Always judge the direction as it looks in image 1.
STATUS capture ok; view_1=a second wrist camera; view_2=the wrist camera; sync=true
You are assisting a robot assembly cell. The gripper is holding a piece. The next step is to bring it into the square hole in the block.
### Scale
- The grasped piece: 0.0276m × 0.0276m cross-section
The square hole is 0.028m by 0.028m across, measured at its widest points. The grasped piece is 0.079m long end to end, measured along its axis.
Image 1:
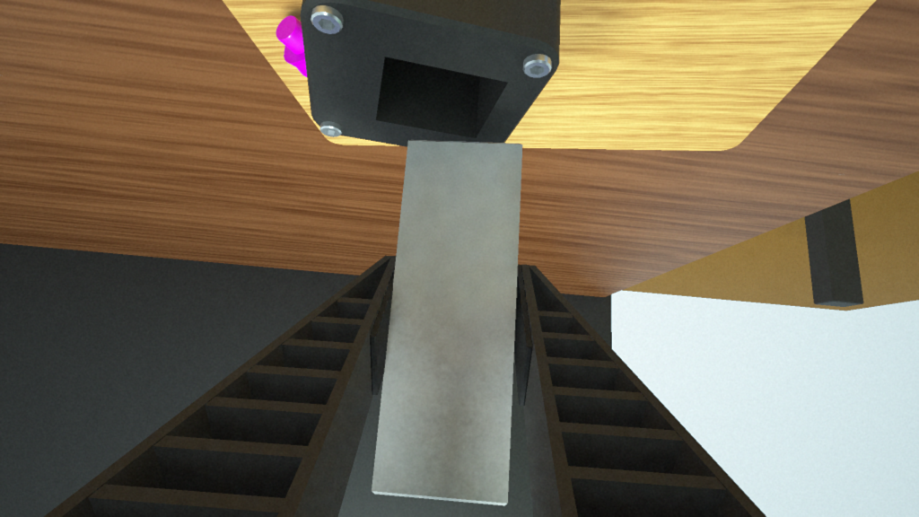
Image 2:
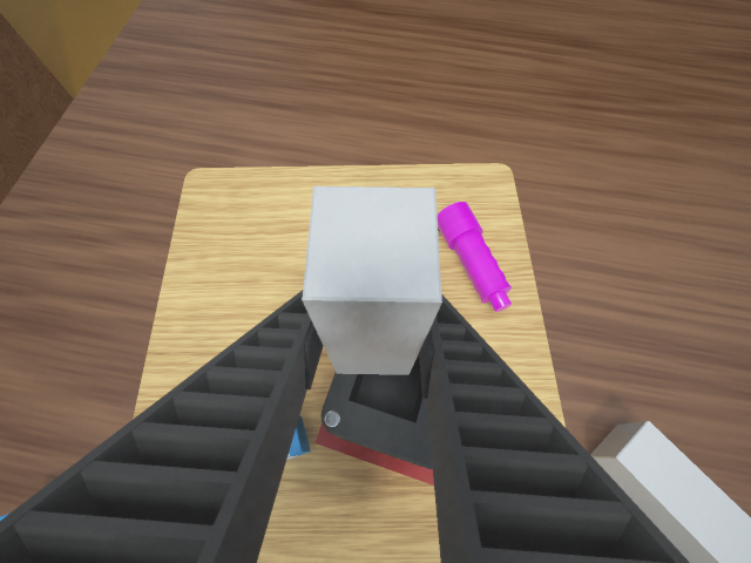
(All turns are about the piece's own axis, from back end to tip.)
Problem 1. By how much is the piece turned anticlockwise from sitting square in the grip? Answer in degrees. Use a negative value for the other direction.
3

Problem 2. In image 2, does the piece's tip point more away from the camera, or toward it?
away
